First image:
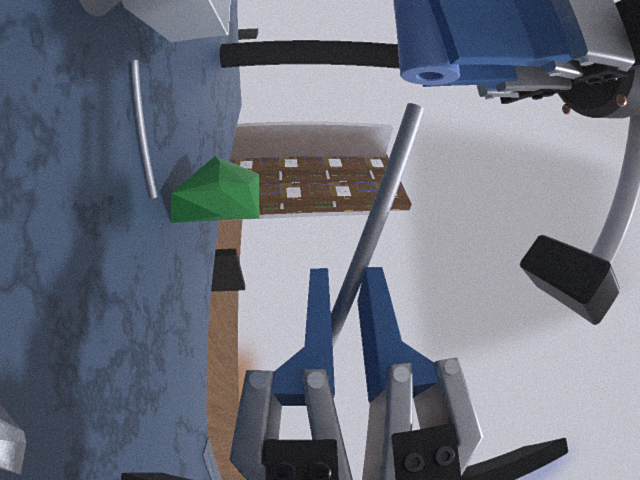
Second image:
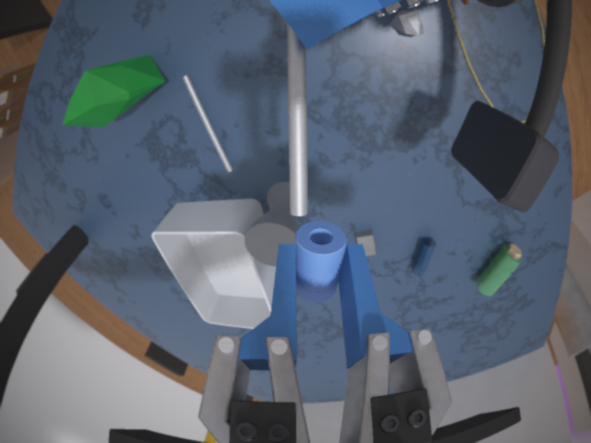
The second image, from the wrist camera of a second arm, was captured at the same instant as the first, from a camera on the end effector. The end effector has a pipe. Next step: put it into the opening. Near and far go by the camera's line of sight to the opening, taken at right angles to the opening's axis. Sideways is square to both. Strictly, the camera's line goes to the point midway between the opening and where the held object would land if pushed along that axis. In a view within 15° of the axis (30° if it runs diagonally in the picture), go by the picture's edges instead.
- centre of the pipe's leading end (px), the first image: (415, 107)
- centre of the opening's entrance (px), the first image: (430, 76)
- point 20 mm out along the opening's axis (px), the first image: (433, 138)
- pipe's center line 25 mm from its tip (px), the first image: (392, 175)
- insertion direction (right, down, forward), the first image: [-0.02, -0.97, -0.22]
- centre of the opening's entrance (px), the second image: (321, 236)
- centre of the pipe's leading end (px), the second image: (299, 213)
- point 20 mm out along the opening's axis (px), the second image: (326, 189)
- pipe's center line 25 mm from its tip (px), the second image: (298, 141)
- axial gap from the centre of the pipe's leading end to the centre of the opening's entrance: 8.5 mm
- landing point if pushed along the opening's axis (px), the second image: (298, 231)
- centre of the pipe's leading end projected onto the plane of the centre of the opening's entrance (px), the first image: (414, 83)
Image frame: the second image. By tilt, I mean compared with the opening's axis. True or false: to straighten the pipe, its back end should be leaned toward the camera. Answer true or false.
true
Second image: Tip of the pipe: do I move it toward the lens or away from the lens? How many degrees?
Away from the lens, 19°
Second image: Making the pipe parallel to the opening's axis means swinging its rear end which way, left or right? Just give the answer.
right
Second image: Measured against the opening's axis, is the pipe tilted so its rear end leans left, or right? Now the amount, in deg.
4° left
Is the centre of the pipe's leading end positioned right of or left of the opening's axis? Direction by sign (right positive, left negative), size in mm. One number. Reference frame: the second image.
-8.6
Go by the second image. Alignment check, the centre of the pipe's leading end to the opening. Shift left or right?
right
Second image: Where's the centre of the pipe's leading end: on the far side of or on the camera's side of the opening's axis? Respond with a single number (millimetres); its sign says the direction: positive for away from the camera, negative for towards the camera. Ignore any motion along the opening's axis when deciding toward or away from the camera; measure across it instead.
1.7
